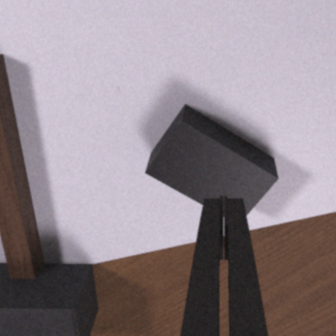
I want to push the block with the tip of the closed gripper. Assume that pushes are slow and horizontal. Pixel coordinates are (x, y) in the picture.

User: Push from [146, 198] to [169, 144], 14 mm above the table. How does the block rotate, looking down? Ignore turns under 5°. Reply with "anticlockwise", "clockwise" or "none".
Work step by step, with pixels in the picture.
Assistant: In the picture, it goes mostly up.
The center of mass is at [212, 165].
The push's line passes left of the center of mass.
Pushing up, left of the center of mass, turns it clockwise.
Answer: clockwise
